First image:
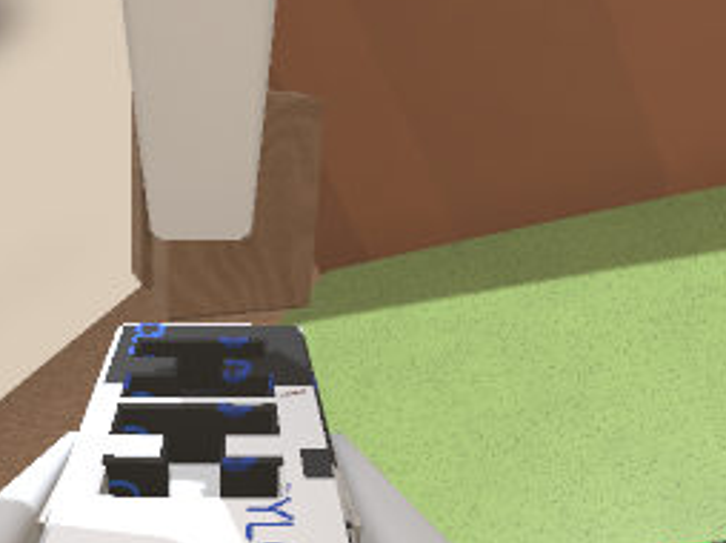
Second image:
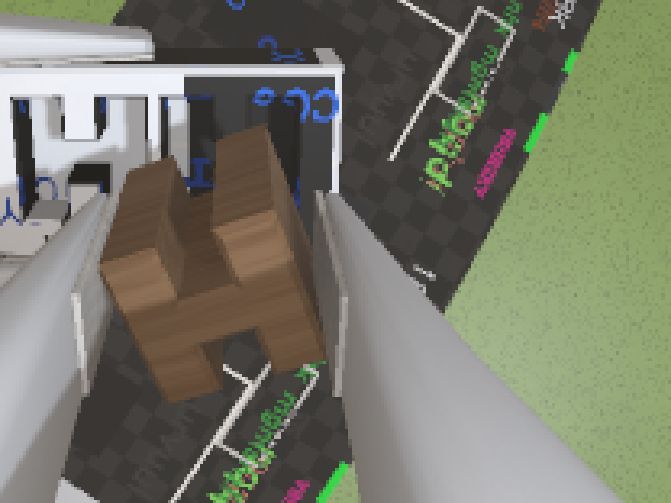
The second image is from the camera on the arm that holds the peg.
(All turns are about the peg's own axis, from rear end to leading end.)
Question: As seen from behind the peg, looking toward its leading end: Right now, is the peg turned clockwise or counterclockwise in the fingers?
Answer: counterclockwise

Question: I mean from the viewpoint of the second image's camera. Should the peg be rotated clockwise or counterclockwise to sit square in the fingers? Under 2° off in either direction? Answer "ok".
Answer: clockwise

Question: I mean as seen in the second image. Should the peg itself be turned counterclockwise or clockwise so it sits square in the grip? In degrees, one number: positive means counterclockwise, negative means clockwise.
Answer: -20
